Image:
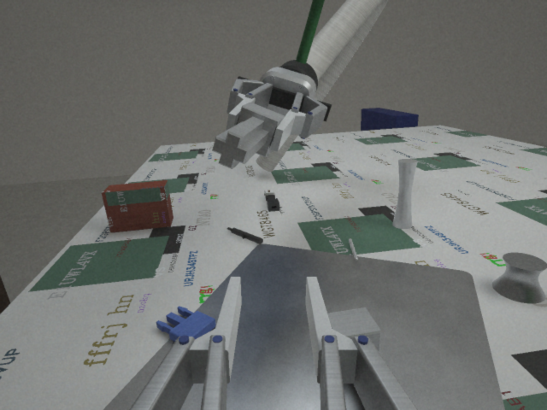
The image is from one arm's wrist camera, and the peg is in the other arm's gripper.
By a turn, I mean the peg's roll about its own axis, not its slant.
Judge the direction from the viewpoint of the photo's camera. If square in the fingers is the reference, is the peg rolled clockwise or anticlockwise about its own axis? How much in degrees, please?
clockwise, 5 deg

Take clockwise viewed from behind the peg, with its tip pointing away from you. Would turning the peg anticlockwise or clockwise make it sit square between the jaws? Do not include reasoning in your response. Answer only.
clockwise
